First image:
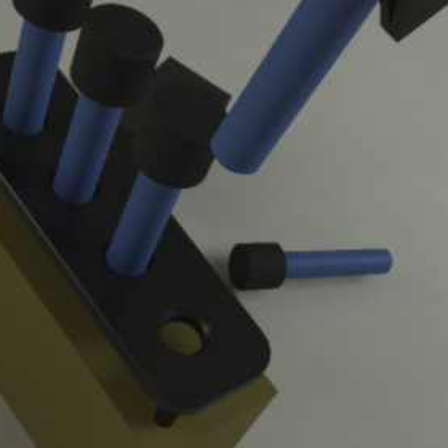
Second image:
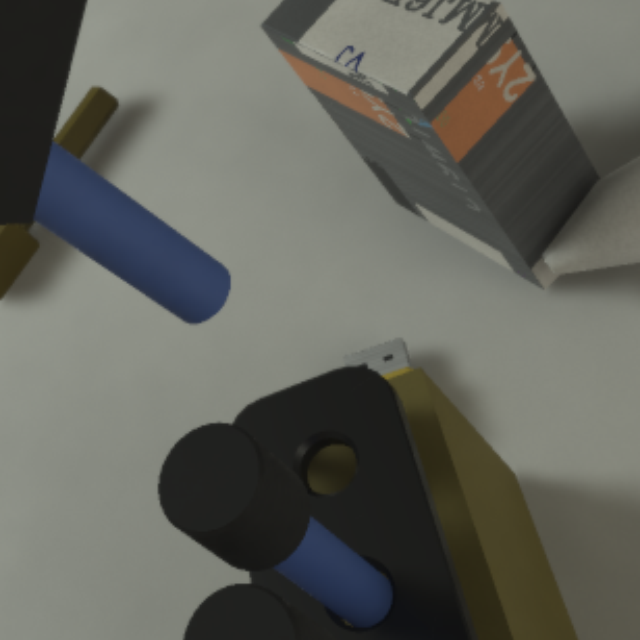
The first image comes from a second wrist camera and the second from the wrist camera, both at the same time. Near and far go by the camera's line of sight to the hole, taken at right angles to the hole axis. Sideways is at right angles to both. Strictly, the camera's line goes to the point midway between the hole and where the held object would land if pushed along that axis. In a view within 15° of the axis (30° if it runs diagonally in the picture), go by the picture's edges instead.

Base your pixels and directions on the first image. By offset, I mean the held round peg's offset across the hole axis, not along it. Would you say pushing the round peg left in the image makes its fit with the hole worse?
Yes

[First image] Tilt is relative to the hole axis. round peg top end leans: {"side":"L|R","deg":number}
{"side":"R","deg":6}

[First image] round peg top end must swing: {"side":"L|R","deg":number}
{"side":"L","deg":6}

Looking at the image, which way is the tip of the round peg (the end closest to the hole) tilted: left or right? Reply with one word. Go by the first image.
left

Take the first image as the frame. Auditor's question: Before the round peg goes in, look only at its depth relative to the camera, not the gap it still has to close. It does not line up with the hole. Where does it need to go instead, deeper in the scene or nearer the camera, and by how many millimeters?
Deeper in the scene, 6.2 mm

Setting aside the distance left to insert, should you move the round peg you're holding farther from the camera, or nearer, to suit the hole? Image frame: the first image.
Farther

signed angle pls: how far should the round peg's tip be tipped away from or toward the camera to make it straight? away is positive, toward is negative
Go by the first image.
+6°

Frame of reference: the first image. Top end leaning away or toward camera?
away

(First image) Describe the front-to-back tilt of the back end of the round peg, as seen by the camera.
Leaning away from the camera
